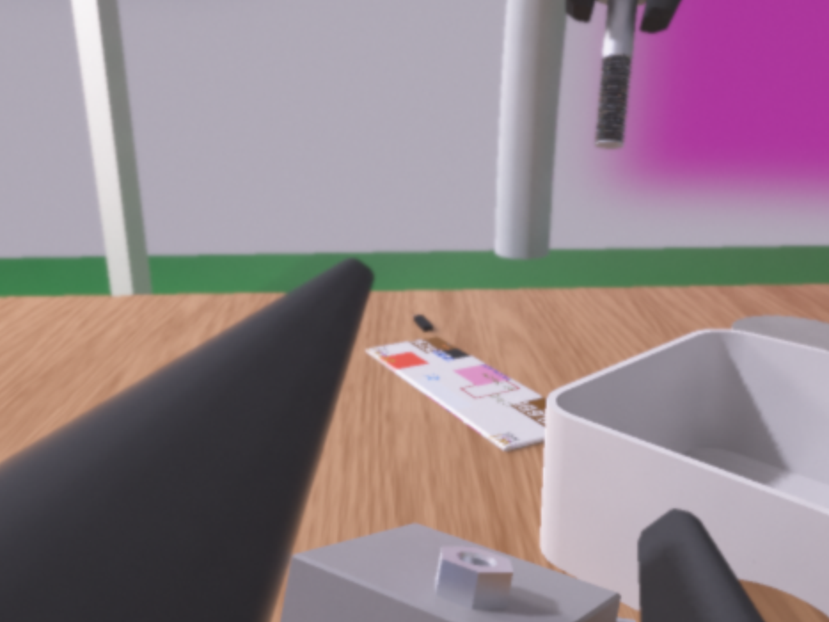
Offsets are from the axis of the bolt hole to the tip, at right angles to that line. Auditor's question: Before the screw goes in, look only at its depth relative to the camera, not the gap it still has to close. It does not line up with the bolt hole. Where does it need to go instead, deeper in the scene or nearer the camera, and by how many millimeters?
Deeper in the scene, 2.8 mm
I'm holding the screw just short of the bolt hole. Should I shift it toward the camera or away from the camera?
I should shift it away from the camera.
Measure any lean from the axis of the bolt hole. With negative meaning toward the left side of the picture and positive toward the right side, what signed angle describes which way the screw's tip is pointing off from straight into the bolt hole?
+5°
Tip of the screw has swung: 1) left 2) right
2
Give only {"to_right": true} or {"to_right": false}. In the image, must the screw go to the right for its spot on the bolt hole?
{"to_right": false}
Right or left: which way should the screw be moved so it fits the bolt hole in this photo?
left
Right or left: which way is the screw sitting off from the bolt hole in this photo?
right
